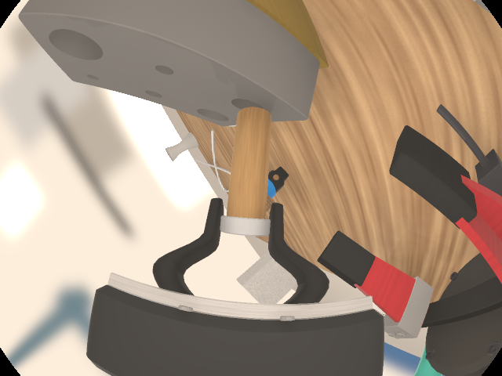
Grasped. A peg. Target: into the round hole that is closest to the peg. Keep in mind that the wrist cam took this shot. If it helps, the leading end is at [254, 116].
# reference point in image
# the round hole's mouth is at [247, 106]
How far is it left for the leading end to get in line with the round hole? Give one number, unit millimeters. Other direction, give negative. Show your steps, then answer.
Leading end at [254, 116], round hole at [247, 106]
Gap along the axis ≈ 5.4 mm
Pushed straight in, it lands at [257, 107]
Its miss has a component of 9.5 px right
Scale that way ≈ 1.86 px/mm
Offset = 9.5 / 1.86 = 5.1 mm
Answer: +5.1

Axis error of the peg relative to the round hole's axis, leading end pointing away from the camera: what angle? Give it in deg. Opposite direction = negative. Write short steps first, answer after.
If it were straight, the peg would be seen about 73° from end-on
It's seen about 59° from end-on
Its rear end leans 73 - 59 = 14° toward the camera, so its leading end points away from the camera
Answer: +14

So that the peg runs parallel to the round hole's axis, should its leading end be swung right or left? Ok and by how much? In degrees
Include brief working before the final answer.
Leading end at [254, 116]
50 mm back along its center line: [246, 213]
If it were straight, that would be at [227, 207]
The difference has a component of 17.2 px right
At about 2.03 px/mm, that's 17.2 / 2.03 = 8.5 mm
Its rear end leans asin(8.5 / 50) = 10° that way, so its leading end points left
Answer: Right, 10 degrees

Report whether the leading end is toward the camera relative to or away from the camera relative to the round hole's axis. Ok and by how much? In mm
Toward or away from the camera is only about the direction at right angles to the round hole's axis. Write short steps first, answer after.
Leading end at [254, 116], round hole at [247, 106]
Gap along the axis ≈ 5.4 mm
Pushed straight in, it lands at [257, 107]
Its miss has a component of 1.8 px toward the camera
Scale that way ≈ 0.61 px/mm
Offset = 1.8 / 0.61 = 3.0 mm
Answer: Toward, 3.0 mm

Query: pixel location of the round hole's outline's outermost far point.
[246, 111]

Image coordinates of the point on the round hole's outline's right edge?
[263, 111]

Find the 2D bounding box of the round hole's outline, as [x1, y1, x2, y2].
[231, 98, 264, 113]

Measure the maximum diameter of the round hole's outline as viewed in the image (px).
34 px

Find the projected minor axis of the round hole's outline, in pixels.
11 px

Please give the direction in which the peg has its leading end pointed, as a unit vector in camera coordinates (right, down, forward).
[0.08, -0.99, 0.15]

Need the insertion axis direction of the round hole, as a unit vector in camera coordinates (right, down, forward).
[0.28, -0.96, -0.08]

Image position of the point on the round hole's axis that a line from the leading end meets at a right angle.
[244, 115]

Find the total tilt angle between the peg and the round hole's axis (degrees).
18 degrees
